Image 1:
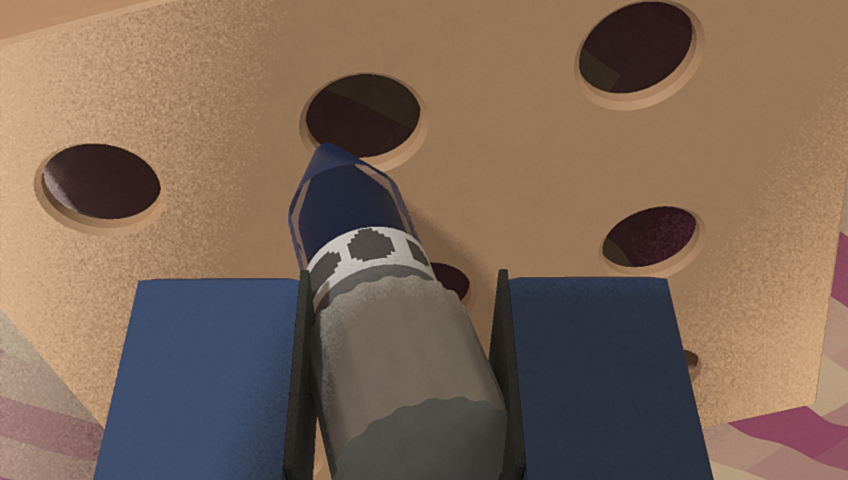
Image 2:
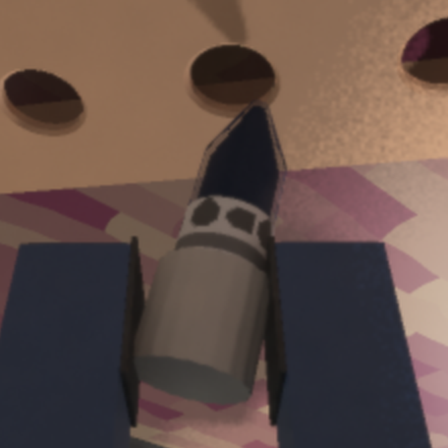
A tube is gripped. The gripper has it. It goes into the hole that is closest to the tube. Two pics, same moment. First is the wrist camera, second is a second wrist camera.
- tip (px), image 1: (326,154)
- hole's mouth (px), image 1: (364,126)
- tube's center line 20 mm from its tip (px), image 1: (373,297)
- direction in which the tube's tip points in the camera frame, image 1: [-0.26, -0.62, 0.74]
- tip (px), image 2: (259,106)
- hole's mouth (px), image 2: (231,83)
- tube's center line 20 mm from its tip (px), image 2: (224,241)
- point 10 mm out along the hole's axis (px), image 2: (226,138)
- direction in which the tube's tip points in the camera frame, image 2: [0.23, -0.83, 0.52]
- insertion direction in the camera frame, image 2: [0.08, -0.79, 0.60]
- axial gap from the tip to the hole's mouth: 4.0 mm
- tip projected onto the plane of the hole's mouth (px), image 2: (260,85)
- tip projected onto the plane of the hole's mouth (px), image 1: (325,127)

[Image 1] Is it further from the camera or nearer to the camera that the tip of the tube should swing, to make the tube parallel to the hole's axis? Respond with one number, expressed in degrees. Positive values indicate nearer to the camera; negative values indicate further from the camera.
+5

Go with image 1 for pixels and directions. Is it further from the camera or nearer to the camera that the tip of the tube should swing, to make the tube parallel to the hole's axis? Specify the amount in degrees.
5° nearer

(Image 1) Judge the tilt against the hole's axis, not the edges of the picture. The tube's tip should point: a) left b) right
b

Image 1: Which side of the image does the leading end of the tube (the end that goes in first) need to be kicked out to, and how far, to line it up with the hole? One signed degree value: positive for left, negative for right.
-8°

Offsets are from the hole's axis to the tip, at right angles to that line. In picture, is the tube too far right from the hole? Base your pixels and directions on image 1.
No

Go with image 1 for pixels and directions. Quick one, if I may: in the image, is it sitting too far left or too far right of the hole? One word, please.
left

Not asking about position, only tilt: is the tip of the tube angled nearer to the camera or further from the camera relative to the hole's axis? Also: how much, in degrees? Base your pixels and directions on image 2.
5° nearer
